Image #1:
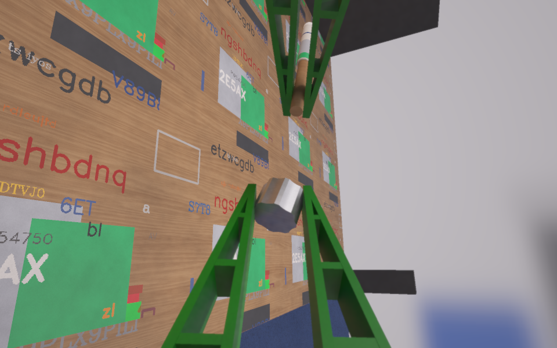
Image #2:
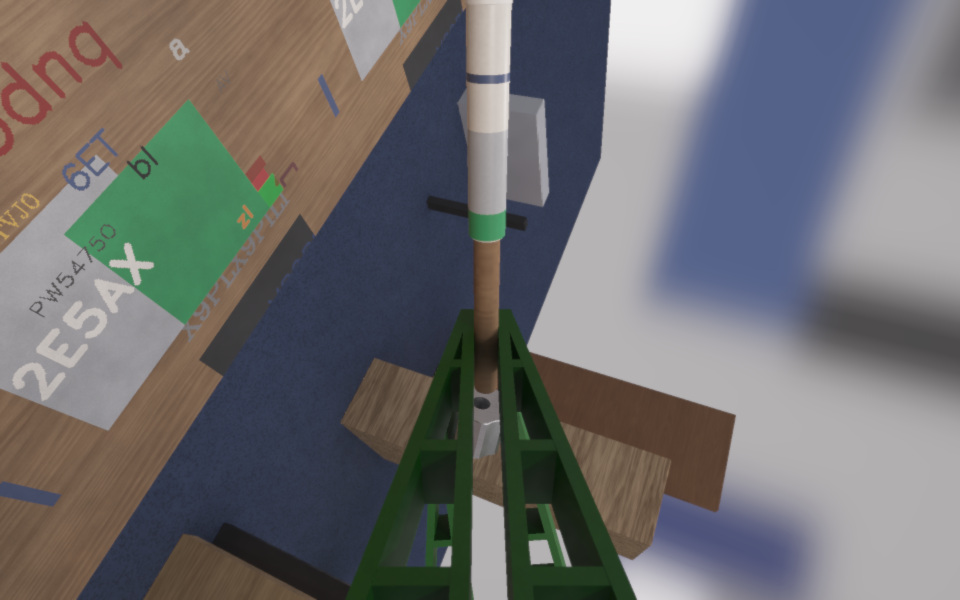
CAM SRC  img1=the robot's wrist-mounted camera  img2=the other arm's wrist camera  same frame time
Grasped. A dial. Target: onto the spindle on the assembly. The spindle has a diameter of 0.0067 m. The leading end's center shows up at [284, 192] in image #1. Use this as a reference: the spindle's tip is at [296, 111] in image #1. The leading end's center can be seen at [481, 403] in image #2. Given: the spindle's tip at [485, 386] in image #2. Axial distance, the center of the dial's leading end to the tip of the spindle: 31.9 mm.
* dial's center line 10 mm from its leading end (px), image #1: [278, 207]
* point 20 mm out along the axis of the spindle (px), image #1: [292, 136]
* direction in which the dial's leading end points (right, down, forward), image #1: [0.31, -0.67, 0.68]
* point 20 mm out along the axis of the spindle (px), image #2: [485, 434]
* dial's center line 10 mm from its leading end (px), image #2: [476, 423]
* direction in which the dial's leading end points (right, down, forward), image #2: [0.18, -0.86, -0.48]
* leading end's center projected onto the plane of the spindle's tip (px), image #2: [481, 332]
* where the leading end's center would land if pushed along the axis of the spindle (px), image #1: [290, 150]
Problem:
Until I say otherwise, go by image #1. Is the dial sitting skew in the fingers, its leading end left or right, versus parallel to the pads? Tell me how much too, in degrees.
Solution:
right, 16.8°
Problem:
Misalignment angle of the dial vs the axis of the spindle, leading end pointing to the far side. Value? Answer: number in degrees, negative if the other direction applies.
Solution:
+2.0
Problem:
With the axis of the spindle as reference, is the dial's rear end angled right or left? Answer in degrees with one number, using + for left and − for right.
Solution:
+10.4
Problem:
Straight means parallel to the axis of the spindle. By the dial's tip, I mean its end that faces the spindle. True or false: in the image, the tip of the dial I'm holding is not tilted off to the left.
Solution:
True
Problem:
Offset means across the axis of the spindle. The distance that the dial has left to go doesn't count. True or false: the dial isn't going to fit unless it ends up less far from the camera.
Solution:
True
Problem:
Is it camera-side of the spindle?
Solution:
No.
